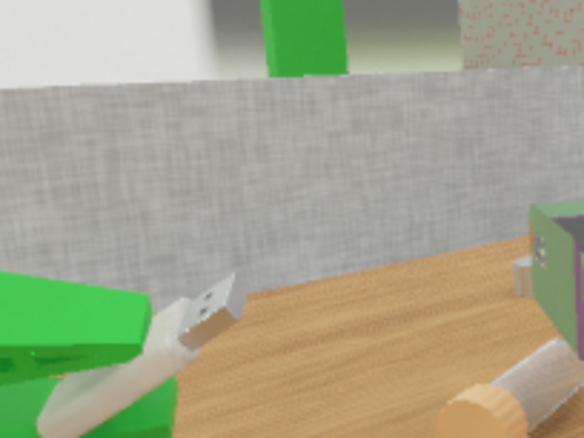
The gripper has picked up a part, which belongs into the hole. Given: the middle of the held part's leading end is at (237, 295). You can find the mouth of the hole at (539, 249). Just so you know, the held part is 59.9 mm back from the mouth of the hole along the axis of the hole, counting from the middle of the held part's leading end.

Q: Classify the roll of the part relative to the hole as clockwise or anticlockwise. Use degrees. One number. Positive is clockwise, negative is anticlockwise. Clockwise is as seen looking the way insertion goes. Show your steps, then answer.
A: Across its leading end, its midline runs from (229, 288) to (246, 303)
Matched to the hole, that would run from (230, 286) to (245, 304)
So it's rolled about 17° clockwise
Final answer: +17
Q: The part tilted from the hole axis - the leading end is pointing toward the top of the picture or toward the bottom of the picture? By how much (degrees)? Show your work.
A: Leading end at (237, 295)
30 mm back along its center line: (118, 374)
If it were straight, that would be at (65, 311)
The difference has a component of 71.0 px toward the bottom of the picture
At about 5.2 px/mm, that's 71.0 / 5.2 = 13.7 mm
Its back end leans asin(13.7 / 30) = 27° that way, so its leading end points toward the top of the picture
Final answer: Up, 27 deg
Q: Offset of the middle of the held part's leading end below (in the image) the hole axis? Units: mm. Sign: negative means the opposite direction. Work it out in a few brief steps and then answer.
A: Leading end at (237, 295), hole at (539, 249)
Gap along the axis ≈ 59.9 mm
Pushed straight in, it lands at (540, 268)
Its miss has a component of 18.5 px toward the bottom of the picture
Scale that way ≈ 4.74 px/mm
Offset = 18.5 / 4.74 = 3.9 mm
Final answer: +3.9
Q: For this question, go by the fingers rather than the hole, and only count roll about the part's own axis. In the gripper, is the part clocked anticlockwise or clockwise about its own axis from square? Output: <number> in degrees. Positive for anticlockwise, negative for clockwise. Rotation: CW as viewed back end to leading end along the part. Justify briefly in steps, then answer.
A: Across its leading end, its midline runs from (229, 288) to (246, 303)
Square in the fingers, that would run from (229, 289) to (246, 301)
So it's rolled about 14° anticlockwise
Final answer: +14
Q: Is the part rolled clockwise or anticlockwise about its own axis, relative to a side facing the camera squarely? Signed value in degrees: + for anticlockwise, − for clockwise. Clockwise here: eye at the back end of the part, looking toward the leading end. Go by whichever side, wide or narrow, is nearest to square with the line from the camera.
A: -21
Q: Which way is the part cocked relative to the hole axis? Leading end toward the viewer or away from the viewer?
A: Toward
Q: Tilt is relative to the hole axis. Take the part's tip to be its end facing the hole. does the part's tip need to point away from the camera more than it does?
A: yes
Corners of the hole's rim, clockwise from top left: (533, 232), (545, 243), (546, 267), (534, 255)
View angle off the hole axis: 80 deg
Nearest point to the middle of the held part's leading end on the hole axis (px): (235, 275)
